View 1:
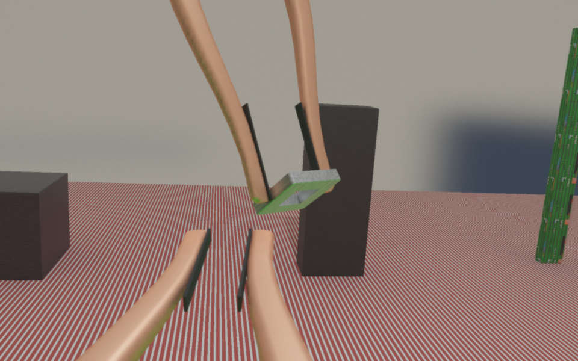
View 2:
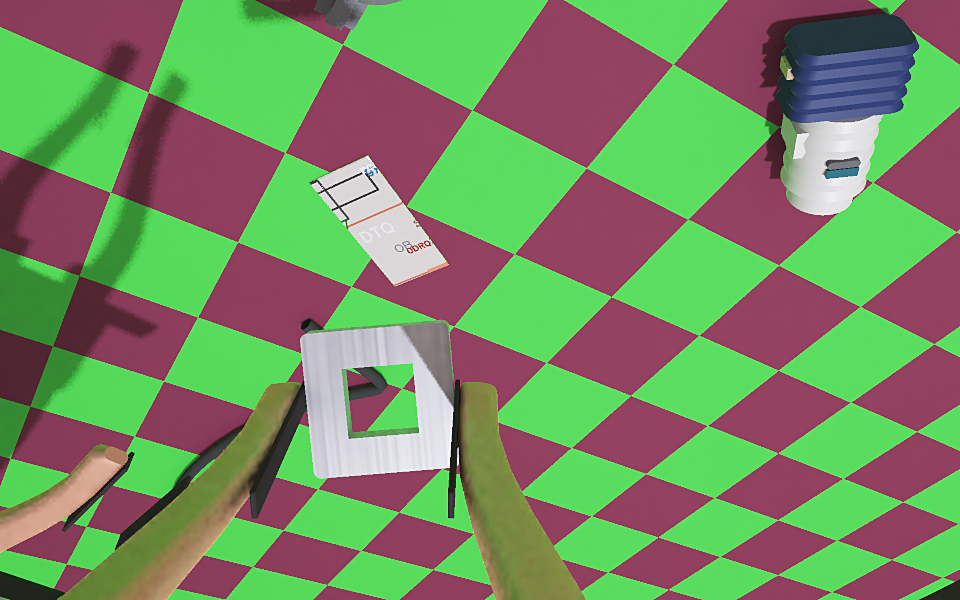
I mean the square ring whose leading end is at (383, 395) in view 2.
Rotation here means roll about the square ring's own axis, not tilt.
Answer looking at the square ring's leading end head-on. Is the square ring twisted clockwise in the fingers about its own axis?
Yes
